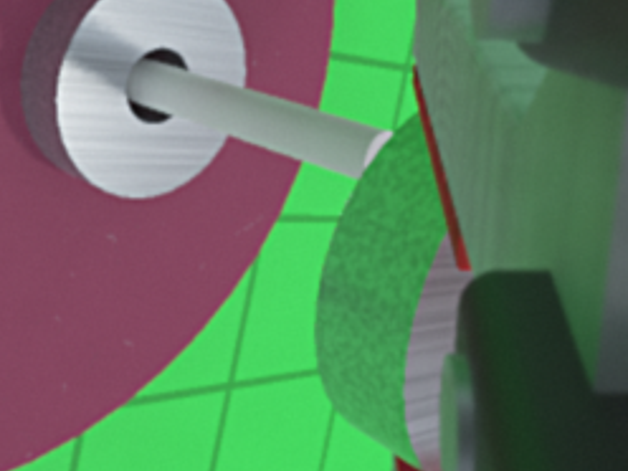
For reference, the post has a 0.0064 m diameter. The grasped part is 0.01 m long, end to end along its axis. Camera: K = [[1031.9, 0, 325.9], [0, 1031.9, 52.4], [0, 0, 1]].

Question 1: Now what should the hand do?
Swing the grasped part's back end 3 degrees toward the top of the picture, pivoting on its leading end. Shift the grasped part 0.008 m toward the top of the picture and 0.014 m to the far side. Then slide it straight on.
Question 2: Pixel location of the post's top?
(383, 158)
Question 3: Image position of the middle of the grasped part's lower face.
(441, 259)
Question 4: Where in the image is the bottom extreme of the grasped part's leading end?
(376, 432)
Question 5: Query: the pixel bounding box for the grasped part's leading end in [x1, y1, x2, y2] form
[312, 84, 544, 432]
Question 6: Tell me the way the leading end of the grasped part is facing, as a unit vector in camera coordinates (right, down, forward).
[-0.71, -0.22, 0.67]
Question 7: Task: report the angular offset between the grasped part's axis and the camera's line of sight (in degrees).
58 degrees
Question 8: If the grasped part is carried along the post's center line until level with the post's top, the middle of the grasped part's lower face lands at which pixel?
(283, 197)
